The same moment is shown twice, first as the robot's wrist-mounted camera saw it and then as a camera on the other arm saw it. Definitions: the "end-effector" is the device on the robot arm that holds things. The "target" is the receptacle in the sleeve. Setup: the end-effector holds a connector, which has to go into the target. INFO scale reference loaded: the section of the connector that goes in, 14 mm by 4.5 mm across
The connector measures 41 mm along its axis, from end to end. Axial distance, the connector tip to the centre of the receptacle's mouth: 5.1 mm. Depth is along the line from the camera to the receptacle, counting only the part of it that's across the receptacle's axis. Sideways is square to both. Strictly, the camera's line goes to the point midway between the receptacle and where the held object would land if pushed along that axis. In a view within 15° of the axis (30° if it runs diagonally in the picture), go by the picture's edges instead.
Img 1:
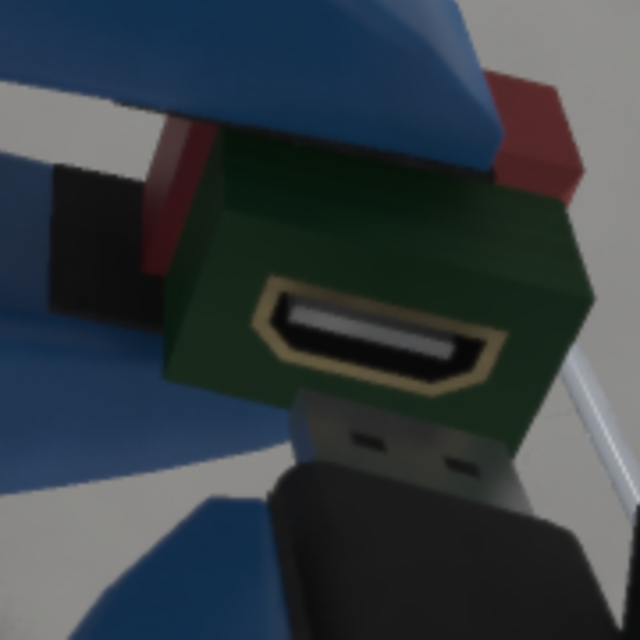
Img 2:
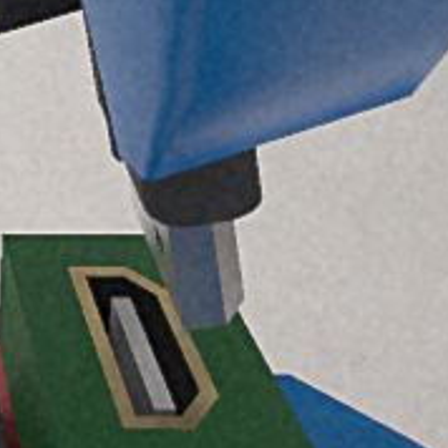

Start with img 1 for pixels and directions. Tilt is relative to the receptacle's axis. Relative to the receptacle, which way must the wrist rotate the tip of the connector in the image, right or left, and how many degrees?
Right, 6 degrees

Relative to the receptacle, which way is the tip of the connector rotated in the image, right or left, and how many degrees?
Left, 6 degrees

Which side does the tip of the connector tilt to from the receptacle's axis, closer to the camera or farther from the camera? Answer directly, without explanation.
Farther

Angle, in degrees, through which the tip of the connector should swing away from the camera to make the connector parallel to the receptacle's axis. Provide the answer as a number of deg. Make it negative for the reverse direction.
-11

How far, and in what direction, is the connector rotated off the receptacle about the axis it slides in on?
2 degrees clockwise

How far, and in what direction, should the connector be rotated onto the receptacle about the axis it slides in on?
2 degrees counterclockwise

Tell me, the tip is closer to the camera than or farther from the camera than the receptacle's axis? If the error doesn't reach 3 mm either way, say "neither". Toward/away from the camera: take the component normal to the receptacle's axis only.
Farther

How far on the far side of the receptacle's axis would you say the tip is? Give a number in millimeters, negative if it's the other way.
3.7

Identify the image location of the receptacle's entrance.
x=372, y=341

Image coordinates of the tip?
x=390, y=441

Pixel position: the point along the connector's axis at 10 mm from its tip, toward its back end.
x=423, y=547

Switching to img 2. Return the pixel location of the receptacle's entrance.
x=142, y=340

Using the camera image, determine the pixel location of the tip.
x=189, y=262

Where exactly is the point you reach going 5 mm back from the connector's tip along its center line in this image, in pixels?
x=180, y=199

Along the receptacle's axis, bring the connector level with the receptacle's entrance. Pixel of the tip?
x=183, y=324

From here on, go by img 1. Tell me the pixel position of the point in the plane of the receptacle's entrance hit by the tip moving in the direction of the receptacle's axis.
x=381, y=382
